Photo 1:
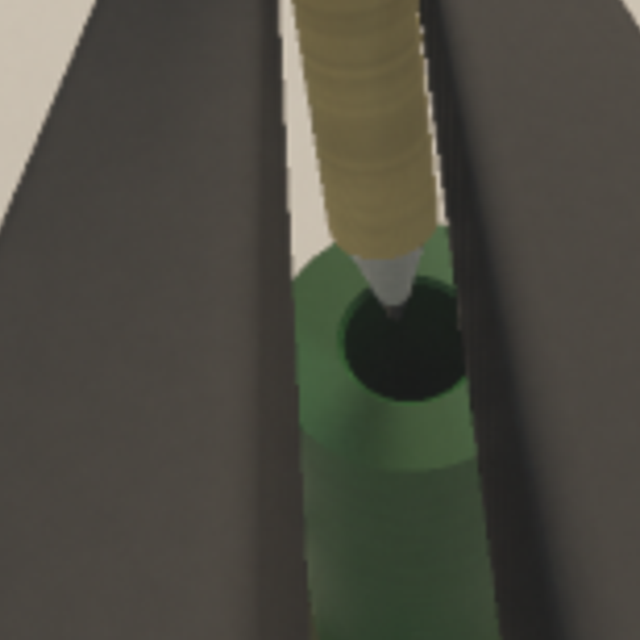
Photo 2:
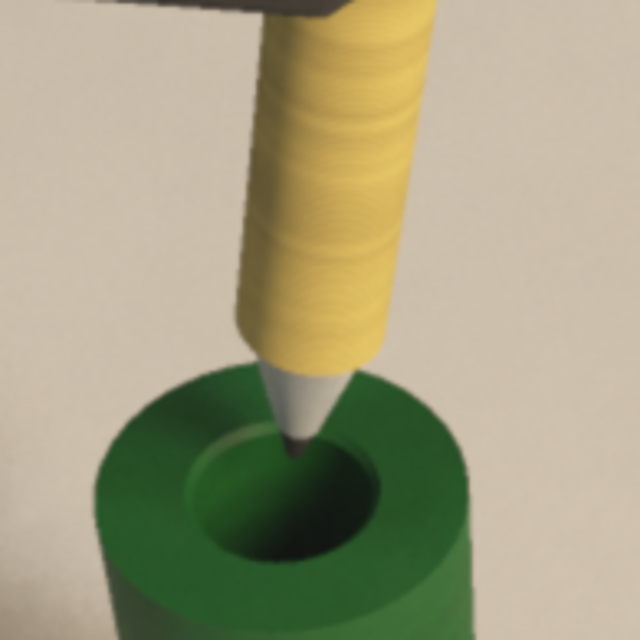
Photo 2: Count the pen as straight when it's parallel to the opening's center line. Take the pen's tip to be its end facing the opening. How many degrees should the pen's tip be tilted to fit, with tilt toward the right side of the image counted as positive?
9°
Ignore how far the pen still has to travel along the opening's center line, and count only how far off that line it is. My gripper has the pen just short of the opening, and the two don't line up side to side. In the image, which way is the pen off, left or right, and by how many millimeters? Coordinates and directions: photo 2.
Right, 1 mm
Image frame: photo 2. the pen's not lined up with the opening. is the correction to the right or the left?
to the left
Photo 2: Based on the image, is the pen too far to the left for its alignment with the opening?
No
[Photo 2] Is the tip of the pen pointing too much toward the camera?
No
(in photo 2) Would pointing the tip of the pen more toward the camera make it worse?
No
